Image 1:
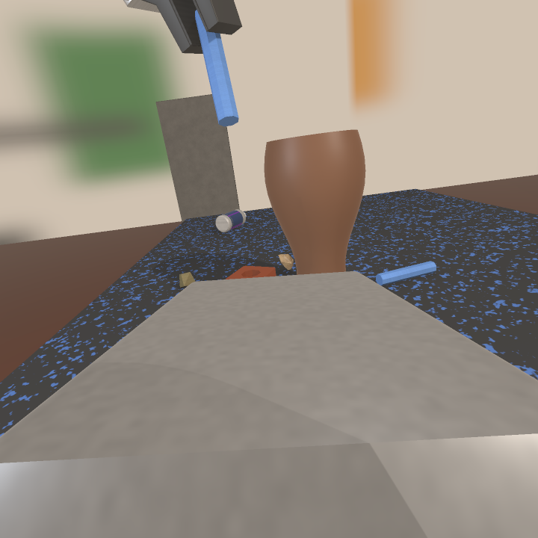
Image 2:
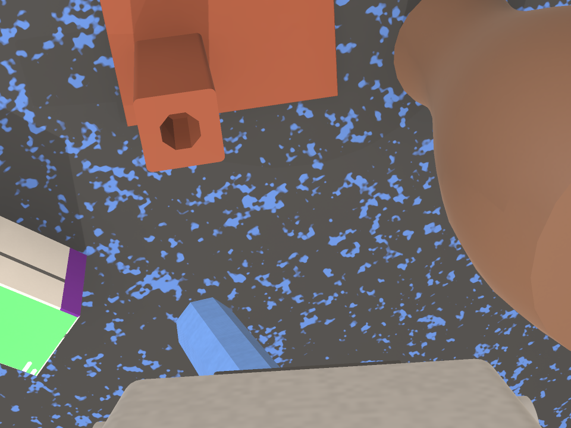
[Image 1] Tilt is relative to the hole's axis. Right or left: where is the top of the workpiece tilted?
left
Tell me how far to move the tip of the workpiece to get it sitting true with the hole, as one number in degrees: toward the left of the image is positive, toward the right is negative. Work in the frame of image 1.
4°
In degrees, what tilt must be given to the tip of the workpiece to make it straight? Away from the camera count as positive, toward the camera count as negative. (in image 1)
+19°
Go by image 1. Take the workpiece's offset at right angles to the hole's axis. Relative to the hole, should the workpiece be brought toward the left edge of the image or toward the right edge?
It should be brought toward the left edge.
